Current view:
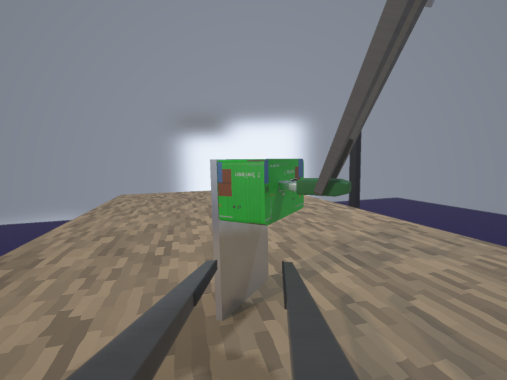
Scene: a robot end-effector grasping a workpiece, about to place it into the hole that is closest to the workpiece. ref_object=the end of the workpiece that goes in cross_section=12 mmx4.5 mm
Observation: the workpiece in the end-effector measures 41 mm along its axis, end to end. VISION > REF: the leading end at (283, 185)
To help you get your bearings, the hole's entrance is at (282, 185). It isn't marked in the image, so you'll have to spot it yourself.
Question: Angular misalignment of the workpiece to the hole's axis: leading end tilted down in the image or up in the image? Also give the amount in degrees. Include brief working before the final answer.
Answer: Leading end at (283, 185)
30 mm back along its center line: (330, 186)
If it were straight, that would be at (330, 186)
The difference has a component of 0.5 px down in the image
At about 1.73 px/mm, that's 0.5 / 1.73 = 0.3 mm
Its tail end leans asin(0.3 / 30) = 1° that way, so its leading end points up in the image
Answer: Up, 1°
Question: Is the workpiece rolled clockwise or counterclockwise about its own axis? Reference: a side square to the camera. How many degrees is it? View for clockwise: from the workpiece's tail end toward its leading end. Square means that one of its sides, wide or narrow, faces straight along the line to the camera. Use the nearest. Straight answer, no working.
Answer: Counterclockwise, 9°
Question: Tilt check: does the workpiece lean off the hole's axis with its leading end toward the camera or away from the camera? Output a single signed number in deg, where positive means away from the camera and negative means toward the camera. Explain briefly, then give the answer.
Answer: If it were straight, the workpiece would be seen about 67° from end-on
It's seen about 65° from end-on
Its tail end leans 67 - 65 = 2° toward the camera, so its leading end points away from the camera
Answer: +2
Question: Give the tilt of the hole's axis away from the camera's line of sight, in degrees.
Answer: 67°
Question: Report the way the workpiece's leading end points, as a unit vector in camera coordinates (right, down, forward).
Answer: [-0.85, -0.04, 0.52]
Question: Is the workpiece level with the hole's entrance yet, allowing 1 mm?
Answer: Yes
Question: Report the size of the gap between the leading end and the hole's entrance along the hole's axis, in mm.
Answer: 0.4 mm
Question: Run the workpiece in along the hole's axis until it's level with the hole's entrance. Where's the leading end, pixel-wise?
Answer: (282, 185)
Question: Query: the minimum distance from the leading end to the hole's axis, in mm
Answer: 0.9 mm
